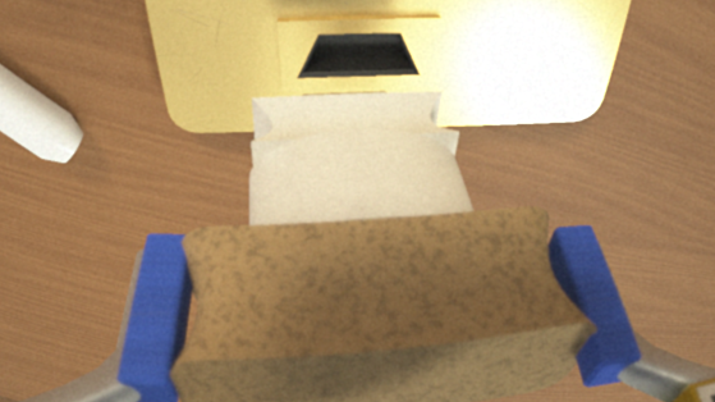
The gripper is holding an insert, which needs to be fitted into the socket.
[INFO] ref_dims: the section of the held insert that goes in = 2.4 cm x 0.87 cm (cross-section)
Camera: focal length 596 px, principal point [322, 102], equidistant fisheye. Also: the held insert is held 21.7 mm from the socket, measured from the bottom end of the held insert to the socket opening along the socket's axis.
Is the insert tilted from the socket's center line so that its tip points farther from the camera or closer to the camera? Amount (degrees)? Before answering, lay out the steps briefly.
Tip at [343, 109]
50 mm back along its center line: [384, 344]
If it were straight, that would be at [360, 346]
The difference has a component of 1.3 px farther from the camera
At about 3.56 px/mm, that's 1.3 / 3.56 = 0.4 mm
Its back end leans asin(0.4 / 50) = 0° that way
So: 0 degrees
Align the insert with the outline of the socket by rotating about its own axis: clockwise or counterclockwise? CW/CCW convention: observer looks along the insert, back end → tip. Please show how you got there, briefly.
Across its tip, its midline runs from [285, 111] to [399, 107]
Matched to the socket, that would run from [285, 113] to [399, 105]
So it's rolled about 2° clockwise
So: counterclockwise
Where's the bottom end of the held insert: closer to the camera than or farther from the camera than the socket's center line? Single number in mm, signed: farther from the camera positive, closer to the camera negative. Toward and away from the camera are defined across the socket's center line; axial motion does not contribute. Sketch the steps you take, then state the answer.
Tip at [343, 109], socket at [359, 55]
Gap along the axis ≈ 21.7 mm
Pushed straight in, it lands at [338, 48]
Its miss has a component of 9.6 px closer to the camera
Scale that way ≈ 3.81 px/mm
Offset = 9.6 / 3.81 = 2.5 mm
So: -2.5
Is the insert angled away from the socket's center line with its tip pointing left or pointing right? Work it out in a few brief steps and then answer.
Tip at [343, 109]
50 mm back along its center line: [384, 344]
If it were straight, that would be at [360, 346]
The difference has a component of 23.5 px right
At about 7.62 px/mm, that's 23.5 / 7.62 = 3.1 mm
Its back end leans asin(3.1 / 50) = 4° that way, so its tip points left
So: left
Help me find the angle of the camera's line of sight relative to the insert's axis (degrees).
39
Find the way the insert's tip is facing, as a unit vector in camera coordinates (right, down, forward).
[-0.08, -0.61, 0.79]
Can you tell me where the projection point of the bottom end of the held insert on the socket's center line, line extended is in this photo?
[367, 117]
